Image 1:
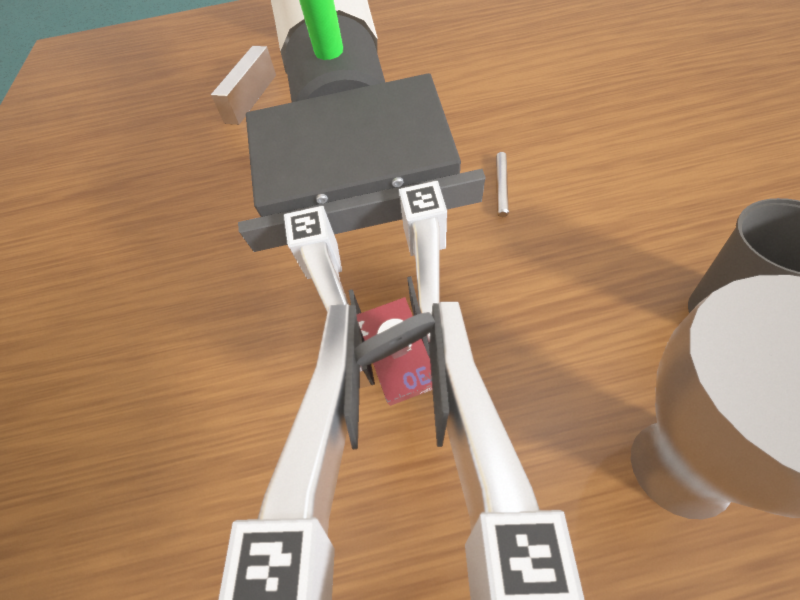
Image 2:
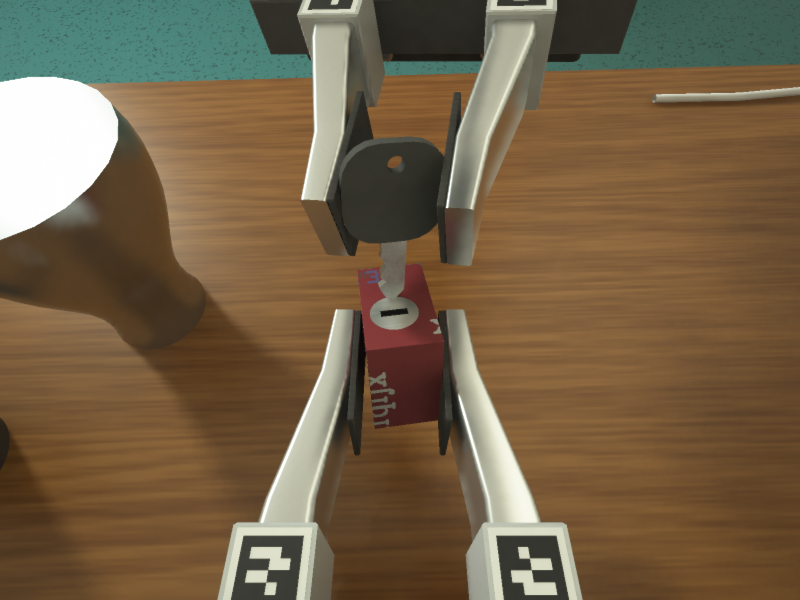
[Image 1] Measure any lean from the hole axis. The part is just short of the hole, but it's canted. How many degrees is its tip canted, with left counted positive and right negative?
-3°

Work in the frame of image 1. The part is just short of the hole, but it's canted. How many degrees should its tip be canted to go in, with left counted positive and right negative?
+3°

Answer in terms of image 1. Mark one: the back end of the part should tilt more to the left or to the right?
right

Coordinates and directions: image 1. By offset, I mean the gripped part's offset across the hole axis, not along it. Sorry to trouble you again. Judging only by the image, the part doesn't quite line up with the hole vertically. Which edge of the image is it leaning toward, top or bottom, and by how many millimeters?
Bottom, 5.8 mm

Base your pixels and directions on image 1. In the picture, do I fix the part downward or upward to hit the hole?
Fix it upward in the picture.

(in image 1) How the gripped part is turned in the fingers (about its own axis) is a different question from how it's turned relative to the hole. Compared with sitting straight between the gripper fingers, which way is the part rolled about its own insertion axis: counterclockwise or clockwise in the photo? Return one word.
counterclockwise

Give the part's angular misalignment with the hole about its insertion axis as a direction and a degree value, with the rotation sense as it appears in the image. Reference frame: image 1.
anticlockwise 6 deg

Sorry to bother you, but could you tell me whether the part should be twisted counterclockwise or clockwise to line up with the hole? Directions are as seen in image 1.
Clockwise

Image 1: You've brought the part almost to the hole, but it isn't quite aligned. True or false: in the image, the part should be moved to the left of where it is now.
True

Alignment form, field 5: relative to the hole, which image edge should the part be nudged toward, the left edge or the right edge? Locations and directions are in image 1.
Left edge

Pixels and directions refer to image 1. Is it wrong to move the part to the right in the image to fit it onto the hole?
Yes
